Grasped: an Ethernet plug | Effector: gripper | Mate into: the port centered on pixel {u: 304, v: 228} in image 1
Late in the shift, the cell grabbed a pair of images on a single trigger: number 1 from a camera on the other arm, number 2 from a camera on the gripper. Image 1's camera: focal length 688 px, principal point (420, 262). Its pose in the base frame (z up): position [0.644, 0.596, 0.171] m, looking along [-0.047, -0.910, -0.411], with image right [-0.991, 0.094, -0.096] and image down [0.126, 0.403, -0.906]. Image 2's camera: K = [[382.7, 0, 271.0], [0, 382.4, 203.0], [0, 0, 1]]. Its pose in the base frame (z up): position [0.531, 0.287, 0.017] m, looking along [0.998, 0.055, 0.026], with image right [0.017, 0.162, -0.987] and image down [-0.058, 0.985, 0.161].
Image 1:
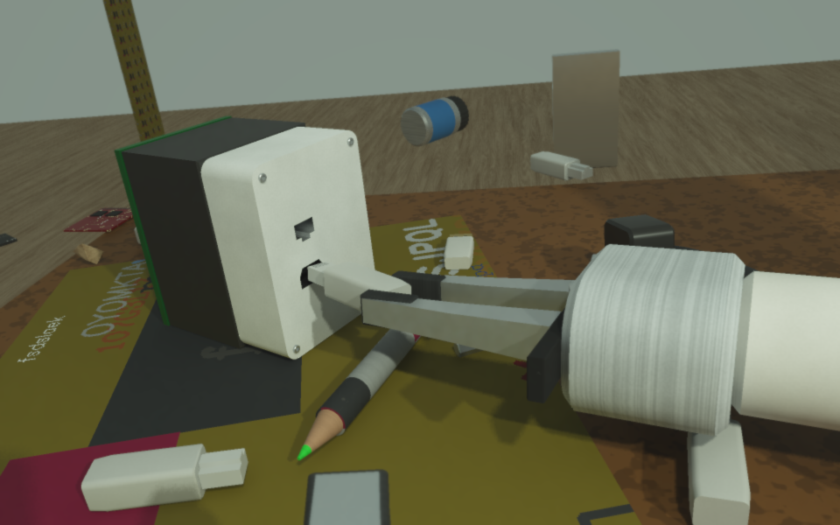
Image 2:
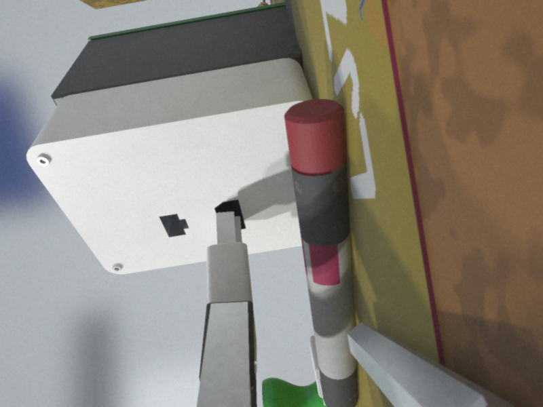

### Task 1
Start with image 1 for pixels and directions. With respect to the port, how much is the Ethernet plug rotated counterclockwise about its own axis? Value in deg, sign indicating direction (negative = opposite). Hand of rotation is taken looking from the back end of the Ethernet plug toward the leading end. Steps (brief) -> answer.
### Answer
Across its leading end, its midline runs from (317, 261) to (317, 279)
Matched to the port, that would run from (316, 262) to (319, 278)
So it's rolled about 8° clockwise
So: -8
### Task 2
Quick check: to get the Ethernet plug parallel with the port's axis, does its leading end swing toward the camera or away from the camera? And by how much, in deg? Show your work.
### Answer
If it were straight, the Ethernet plug would be seen about 48° from end-on
It's seen about 41° from end-on
Its back end leans 48 - 41 = 7° toward the camera, so its leading end points away from the camera
So: 7° toward
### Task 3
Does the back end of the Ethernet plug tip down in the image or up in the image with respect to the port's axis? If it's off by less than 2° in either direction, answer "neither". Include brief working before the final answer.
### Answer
Leading end at (317, 270)
30 mm back along its center line: (359, 286)
If it were straight, that would be at (367, 281)
The difference has a component of 6.2 px down in the image
At about 2.25 px/mm, that's 6.2 / 2.25 = 2.8 mm
Its back end leans asin(2.8 / 30) = 5° that way, so its leading end points up in the image
So: down
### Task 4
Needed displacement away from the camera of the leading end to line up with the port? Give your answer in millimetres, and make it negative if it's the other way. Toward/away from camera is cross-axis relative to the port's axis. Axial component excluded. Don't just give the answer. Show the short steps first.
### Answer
Image 1: leading end at (317, 270), port at (304, 228)
Image 2: leading end at (225, 220), port at (172, 225)
Let g be the gap along the axis, d the offset away from image 1's camera, and s the offset downward in image 1
s ≈ 17.9 mm
In image 1 it looks 9.6 mm out along the axis: 0.73 g + 0.69 d - 0.03 s = 9.6
In image 2 it looks -4.1 mm out along the axis: 0.73 g - 0.68 d + 0.09 s = -4.1
Solving: g = 3.0 mm, d = 11.6 mm
So: -11.6
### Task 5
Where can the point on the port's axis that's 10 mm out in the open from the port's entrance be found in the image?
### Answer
(320, 231)
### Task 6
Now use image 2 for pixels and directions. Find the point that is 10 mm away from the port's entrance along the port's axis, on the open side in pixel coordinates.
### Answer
(170, 245)
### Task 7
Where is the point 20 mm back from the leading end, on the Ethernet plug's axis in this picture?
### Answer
(228, 267)
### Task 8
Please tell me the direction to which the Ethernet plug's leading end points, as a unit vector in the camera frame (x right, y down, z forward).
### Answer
[-0.12, -0.79, 0.61]
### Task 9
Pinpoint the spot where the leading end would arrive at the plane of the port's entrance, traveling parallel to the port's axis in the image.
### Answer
(225, 215)
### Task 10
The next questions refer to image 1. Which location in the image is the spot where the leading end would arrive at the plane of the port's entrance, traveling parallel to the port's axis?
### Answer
(313, 269)
